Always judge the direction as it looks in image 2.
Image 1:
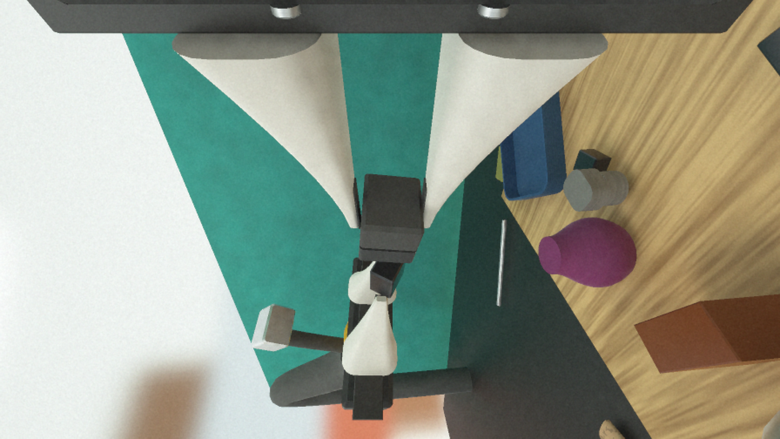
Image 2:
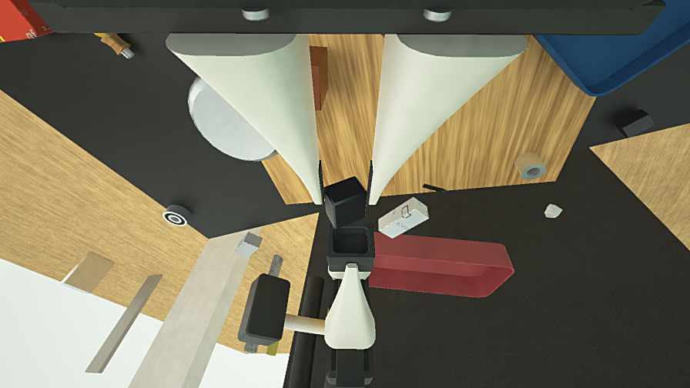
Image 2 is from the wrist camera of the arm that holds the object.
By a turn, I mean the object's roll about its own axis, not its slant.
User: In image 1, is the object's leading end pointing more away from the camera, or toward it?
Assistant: toward

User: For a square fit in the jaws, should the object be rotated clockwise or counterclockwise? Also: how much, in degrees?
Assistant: 26° clockwise

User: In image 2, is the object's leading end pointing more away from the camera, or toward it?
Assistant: away
